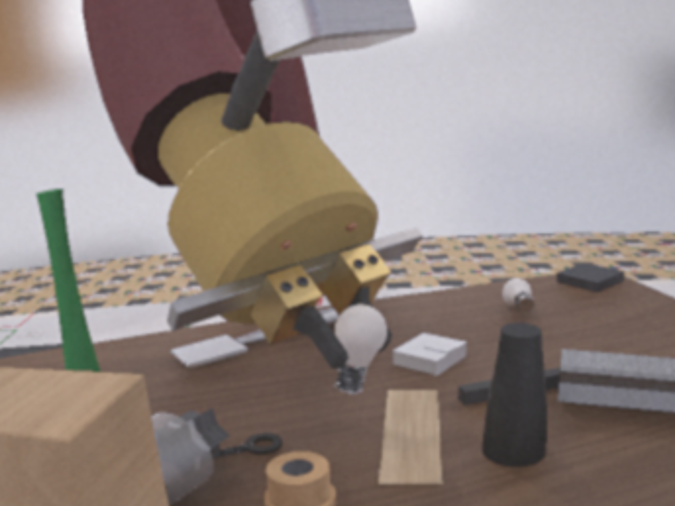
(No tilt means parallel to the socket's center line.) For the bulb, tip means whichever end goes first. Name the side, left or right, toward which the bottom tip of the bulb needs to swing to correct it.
right
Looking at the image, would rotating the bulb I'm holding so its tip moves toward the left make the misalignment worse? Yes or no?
Yes
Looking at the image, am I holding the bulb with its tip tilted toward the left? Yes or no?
Yes
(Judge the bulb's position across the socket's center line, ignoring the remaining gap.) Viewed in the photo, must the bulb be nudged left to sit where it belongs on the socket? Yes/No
Yes
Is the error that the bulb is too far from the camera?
Yes
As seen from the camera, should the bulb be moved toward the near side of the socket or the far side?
near
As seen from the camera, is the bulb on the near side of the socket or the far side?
far
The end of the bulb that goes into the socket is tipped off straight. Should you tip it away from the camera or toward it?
away
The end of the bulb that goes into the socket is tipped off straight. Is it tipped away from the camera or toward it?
toward
